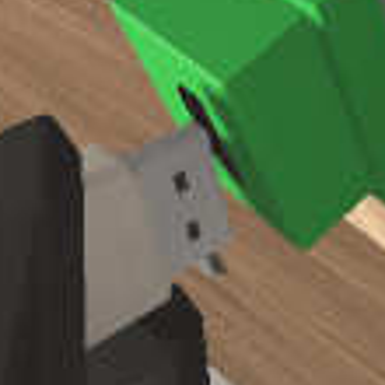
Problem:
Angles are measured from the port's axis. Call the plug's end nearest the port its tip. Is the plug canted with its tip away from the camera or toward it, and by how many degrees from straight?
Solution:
Tip away from the camera, 12°
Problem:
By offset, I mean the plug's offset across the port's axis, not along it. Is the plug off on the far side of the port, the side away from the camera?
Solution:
Yes
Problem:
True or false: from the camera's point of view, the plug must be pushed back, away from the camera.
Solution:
False
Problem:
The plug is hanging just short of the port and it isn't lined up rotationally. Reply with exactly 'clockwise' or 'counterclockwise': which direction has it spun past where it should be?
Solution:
counterclockwise
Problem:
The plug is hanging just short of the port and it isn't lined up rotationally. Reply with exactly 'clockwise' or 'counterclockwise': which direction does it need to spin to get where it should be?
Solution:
clockwise
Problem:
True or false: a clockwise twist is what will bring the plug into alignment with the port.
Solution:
True
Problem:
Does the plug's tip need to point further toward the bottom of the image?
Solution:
No
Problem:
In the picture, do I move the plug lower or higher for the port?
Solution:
Move it higher in the picture.
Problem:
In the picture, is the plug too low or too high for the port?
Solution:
It's too low in the picture.
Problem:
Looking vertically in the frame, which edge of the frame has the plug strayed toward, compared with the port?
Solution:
The bottom edge
